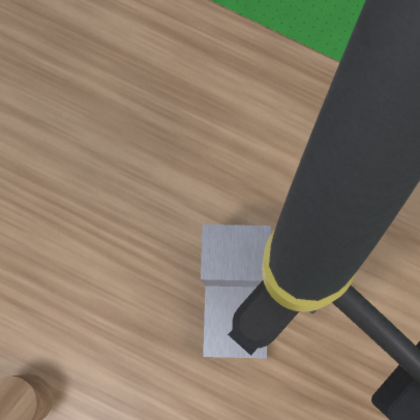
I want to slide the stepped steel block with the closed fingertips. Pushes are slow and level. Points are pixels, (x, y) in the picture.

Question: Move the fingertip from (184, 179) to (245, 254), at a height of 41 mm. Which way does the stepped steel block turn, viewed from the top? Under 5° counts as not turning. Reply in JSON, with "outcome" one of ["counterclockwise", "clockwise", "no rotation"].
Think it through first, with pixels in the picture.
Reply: In the picture, it goes mostly down.
The center of mass is at (236, 272).
The push's line passes right of the center of mass.
Pushing down, right of the center of mass, turns it clockwise.
Answer: {"outcome": "clockwise"}
